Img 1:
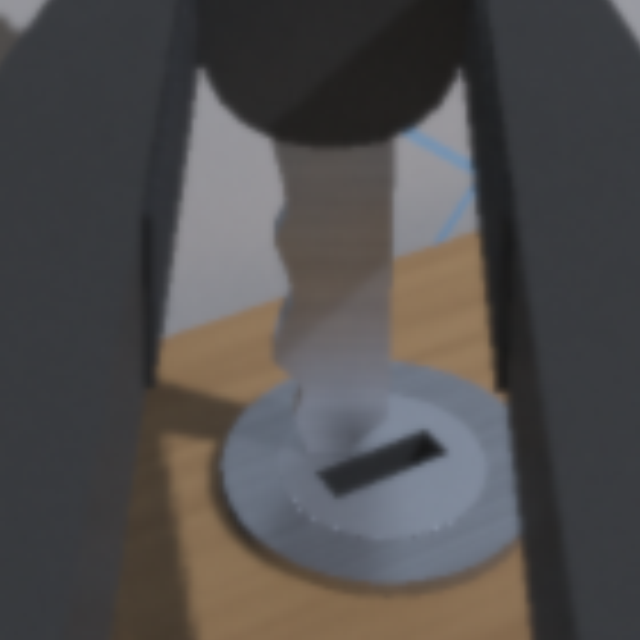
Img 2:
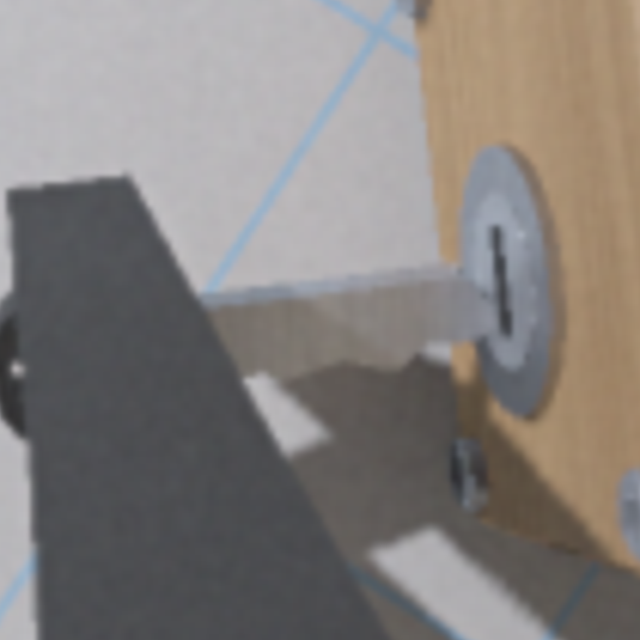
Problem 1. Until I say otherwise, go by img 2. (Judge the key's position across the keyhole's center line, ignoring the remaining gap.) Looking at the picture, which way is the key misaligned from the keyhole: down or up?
Down
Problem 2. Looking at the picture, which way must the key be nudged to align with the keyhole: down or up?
Up
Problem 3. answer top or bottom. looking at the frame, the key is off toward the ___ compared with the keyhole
bottom
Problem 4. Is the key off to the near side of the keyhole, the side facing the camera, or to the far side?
far
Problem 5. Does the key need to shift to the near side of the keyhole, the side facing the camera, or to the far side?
near
